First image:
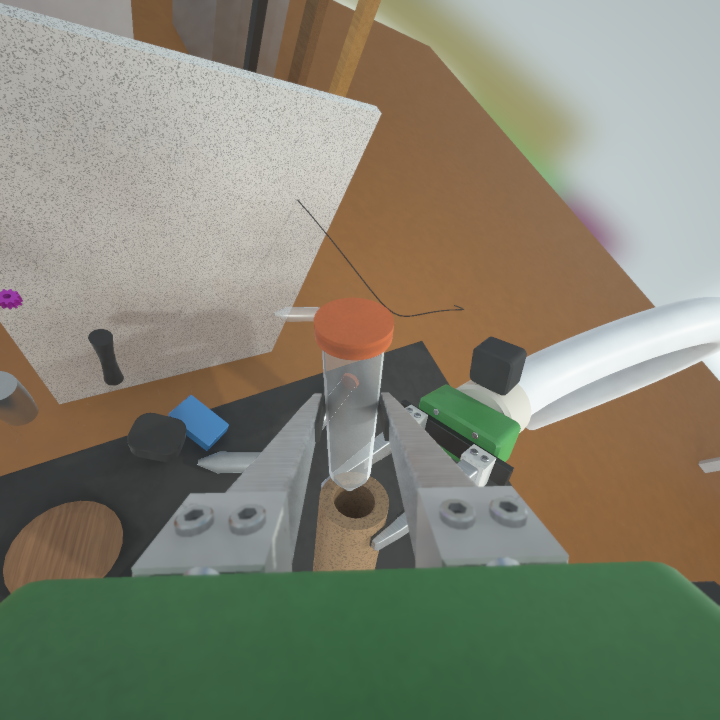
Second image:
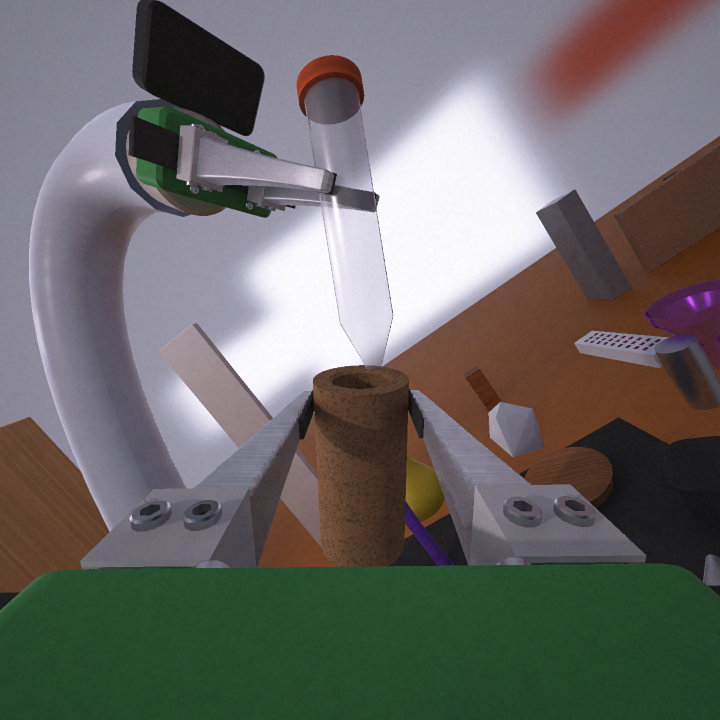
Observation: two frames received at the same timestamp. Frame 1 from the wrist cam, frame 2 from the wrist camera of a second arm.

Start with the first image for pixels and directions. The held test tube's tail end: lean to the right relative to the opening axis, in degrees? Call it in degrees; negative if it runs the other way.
-3
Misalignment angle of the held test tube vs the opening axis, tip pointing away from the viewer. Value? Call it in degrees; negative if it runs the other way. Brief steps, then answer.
If it were straight, the held test tube would be seen about 42° from end-on
It's seen about 26° from end-on
Its tail end leans 42 - 26 = 16° toward the viewer, so its tip points away from the viewer
Answer: 16
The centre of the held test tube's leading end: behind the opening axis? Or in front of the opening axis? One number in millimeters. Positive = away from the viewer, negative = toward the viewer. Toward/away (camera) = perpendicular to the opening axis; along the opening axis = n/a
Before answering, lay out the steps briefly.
The first image: tip at [349, 486], opening at [354, 498]
The second image: tip at [374, 368], opening at [360, 378]
Let g be the gap along the axis, d the offset away from the first image's camera, and s the offset to the right in the first image
s ≈ -3.9 mm
In the first image it looks 5.7 mm out along the axis: 0.65 g + 0.76 d + 0.01 s = 5.7
In the second image it looks 3.7 mm out along the axis: 0.95 g - 0.23 d - 0.2 s = 3.7
Solving: g = 4.1 mm, d = 4.1 mm
Answer: 4.1
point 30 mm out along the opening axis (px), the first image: [360, 458]
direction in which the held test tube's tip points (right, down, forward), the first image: [-0.03, 0.73, 0.68]
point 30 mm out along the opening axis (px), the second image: [360, 304]
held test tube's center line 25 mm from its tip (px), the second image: [364, 308]
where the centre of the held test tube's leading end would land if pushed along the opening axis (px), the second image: [374, 378]
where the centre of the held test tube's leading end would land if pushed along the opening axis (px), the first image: [348, 491]
